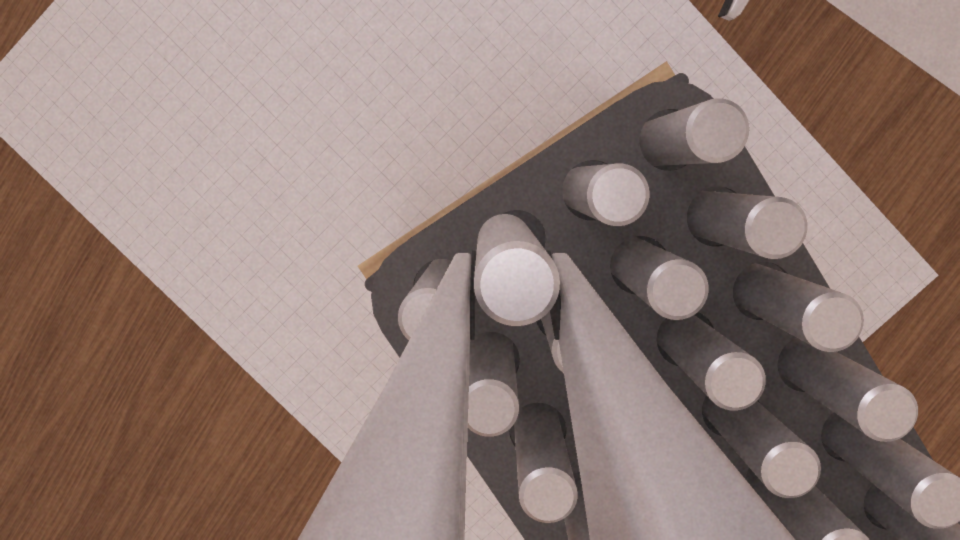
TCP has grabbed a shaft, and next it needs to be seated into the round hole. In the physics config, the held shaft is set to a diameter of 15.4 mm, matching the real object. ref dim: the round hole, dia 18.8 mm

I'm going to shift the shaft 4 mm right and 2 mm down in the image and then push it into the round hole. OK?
Yes. It's already straight, so go ahead.
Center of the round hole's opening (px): (516, 239)
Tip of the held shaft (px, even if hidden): (504, 240)
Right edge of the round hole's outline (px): (546, 239)
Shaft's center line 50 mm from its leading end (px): (510, 263)
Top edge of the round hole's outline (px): (516, 210)

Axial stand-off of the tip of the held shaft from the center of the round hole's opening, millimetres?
Can't tell exactly from nearly end-on: probably 4 to 28 mm. A side view would help.
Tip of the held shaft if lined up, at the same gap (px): (518, 246)
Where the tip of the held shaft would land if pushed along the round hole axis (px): (503, 234)
